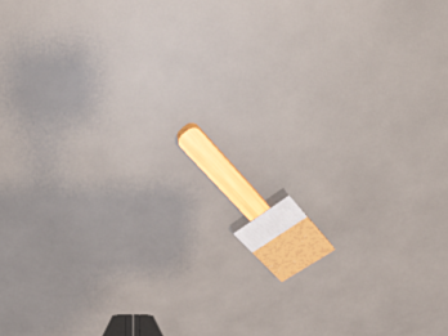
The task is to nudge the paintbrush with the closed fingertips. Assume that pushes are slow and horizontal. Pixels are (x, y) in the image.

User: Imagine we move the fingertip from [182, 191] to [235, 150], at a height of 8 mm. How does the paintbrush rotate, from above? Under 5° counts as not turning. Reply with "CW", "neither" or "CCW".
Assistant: CW
